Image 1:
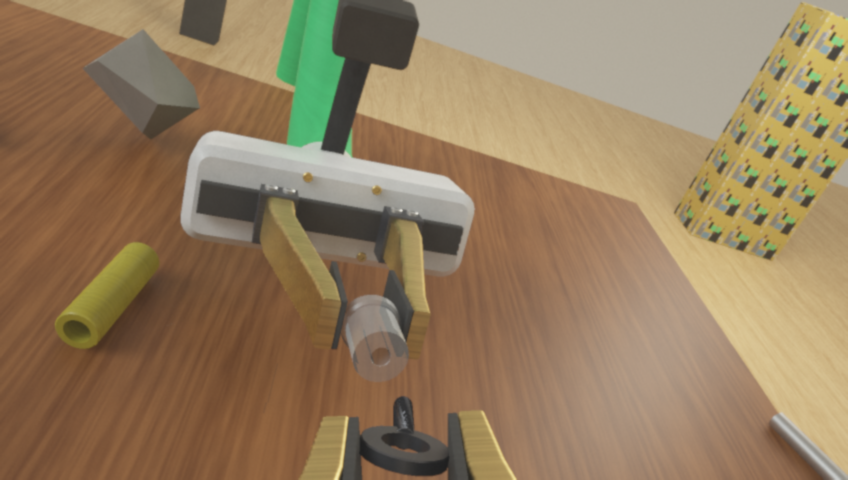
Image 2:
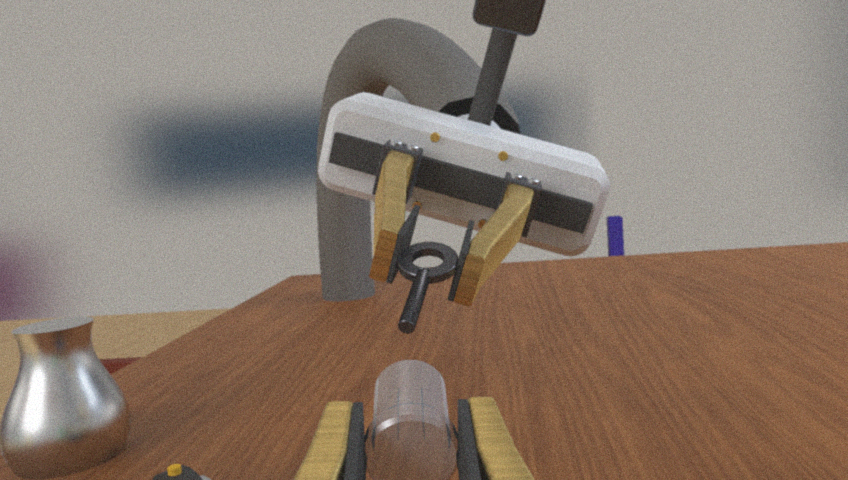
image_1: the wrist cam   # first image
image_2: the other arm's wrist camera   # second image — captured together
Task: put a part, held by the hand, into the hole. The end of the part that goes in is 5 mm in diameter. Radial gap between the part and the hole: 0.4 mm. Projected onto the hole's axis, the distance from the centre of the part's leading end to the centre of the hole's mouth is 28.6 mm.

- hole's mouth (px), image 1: x=380, y=356
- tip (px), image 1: x=402, y=405
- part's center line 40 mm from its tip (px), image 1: x=404, y=465
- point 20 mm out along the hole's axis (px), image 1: x=392, y=392
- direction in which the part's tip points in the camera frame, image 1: [-0.04, -0.04, 1.00]
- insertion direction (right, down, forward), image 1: [-0.22, -0.31, 0.92]
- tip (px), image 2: x=406, y=327
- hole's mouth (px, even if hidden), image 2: x=410, y=390
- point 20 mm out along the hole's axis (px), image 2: x=409, y=348
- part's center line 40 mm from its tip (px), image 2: x=433, y=246
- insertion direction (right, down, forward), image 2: [0.03, 0.34, -0.94]
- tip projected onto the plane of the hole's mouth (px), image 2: x=407, y=384
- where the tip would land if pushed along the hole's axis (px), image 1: x=384, y=352
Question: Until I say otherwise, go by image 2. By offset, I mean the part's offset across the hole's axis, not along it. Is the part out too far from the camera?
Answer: No
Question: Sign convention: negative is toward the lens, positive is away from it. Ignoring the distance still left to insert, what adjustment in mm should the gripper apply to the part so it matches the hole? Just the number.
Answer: 1.7
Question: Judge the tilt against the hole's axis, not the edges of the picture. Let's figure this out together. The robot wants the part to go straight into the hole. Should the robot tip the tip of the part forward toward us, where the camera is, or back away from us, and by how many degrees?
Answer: Forward toward us, 14 degrees.
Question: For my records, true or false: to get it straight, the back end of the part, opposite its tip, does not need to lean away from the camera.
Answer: False
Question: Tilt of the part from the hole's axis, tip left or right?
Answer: left
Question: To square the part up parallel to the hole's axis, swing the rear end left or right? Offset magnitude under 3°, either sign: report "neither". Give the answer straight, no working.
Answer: left
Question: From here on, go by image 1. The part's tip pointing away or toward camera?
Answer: away
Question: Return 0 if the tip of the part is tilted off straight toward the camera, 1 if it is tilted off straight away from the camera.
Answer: 1
